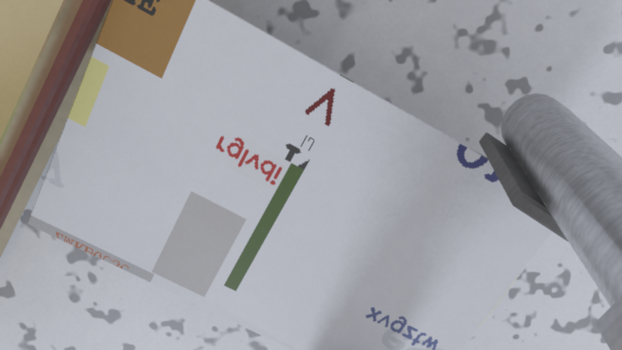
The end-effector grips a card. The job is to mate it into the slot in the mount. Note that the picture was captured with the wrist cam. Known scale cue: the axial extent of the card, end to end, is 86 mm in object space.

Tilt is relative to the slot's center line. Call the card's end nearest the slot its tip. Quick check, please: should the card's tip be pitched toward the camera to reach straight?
Yes

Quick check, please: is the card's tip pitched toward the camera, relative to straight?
No

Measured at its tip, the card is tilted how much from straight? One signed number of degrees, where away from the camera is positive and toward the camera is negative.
+4°

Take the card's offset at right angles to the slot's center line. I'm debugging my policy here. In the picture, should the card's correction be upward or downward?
Downward

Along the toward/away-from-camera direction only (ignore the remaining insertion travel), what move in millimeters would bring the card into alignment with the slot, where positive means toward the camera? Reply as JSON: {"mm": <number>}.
{"mm": -3.3}

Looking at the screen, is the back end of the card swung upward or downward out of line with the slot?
upward
